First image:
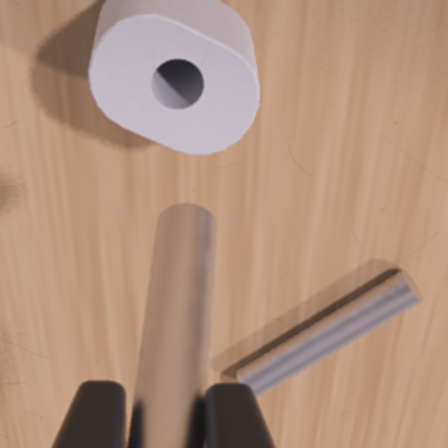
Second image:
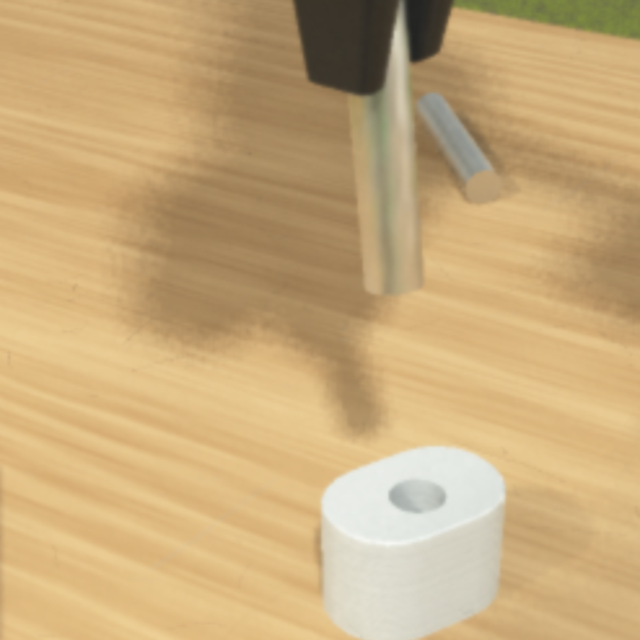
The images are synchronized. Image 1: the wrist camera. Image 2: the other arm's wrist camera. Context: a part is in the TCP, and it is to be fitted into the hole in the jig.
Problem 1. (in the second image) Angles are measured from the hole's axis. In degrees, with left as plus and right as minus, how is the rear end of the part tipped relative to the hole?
+5°
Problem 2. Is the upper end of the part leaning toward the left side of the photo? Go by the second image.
Yes
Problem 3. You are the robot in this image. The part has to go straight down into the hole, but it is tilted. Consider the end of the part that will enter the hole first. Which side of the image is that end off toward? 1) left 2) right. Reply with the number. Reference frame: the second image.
2
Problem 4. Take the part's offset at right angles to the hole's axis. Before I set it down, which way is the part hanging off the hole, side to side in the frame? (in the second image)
Left
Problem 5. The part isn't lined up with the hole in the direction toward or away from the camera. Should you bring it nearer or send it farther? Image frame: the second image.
Nearer
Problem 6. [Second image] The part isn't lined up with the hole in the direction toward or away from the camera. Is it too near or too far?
Too far
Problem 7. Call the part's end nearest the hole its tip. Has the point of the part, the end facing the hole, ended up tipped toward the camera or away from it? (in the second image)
Toward the camera
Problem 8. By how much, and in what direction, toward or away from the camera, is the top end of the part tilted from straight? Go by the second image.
7° away from the camera
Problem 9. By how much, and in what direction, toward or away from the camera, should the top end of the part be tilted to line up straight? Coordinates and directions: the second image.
7° toward the camera
